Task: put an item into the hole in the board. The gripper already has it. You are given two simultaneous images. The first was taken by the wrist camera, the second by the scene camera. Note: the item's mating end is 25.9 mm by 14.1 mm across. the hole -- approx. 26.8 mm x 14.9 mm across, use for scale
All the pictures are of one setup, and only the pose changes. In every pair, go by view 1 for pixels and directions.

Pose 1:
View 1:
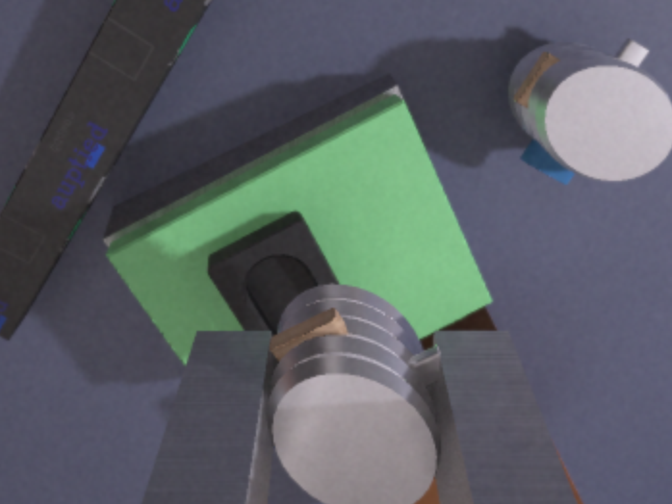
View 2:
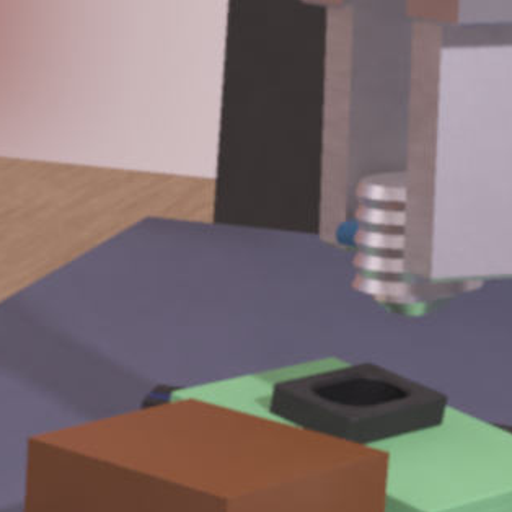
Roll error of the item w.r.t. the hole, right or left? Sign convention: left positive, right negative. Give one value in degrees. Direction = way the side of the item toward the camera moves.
4
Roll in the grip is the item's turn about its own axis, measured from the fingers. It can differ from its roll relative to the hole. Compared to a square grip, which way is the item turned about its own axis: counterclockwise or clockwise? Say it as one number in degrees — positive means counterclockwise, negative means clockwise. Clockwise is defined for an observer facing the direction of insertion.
30
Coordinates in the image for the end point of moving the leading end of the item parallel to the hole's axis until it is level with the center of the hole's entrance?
x=332, y=286
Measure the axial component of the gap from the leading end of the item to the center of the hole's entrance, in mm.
24 mm

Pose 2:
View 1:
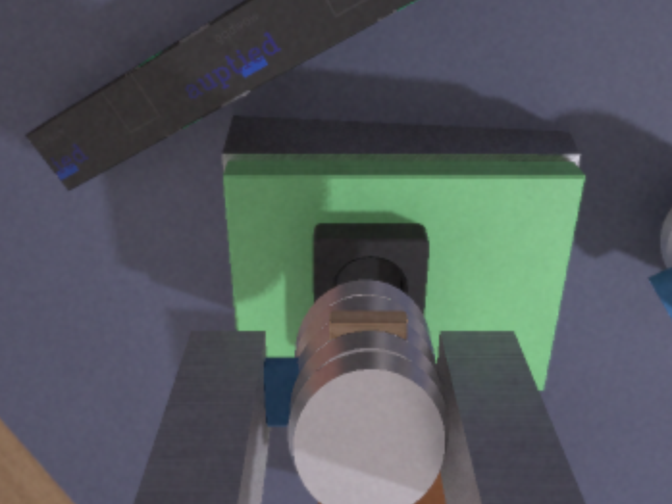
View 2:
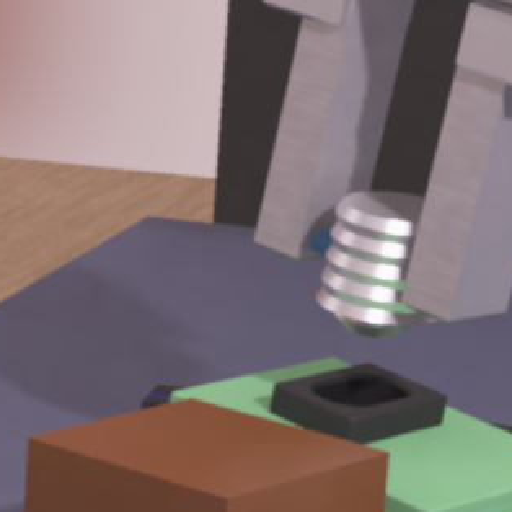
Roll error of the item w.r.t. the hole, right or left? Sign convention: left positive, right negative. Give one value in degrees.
0
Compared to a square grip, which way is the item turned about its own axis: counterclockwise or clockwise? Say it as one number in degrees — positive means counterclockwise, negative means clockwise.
0
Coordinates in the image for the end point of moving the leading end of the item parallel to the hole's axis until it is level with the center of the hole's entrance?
x=360, y=298
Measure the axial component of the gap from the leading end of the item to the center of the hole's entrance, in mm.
14 mm

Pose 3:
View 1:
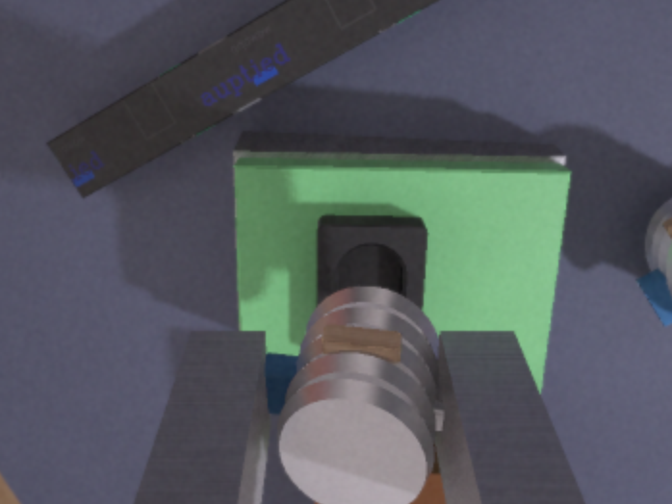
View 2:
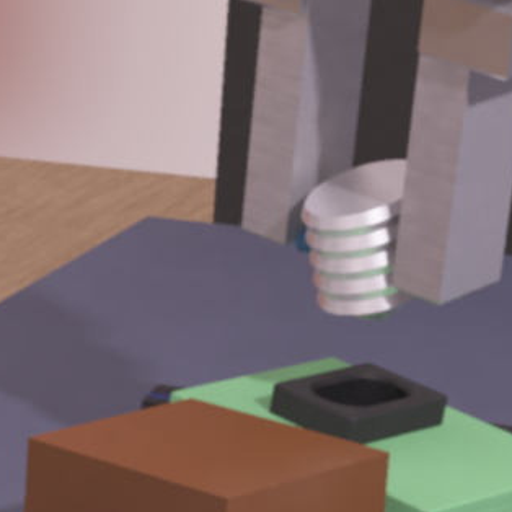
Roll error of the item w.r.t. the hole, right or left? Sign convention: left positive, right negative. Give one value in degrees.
1
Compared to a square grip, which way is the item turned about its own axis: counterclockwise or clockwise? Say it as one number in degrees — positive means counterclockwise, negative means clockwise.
2
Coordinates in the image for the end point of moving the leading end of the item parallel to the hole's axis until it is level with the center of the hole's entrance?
x=370, y=288
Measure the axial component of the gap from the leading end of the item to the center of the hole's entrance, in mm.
21 mm
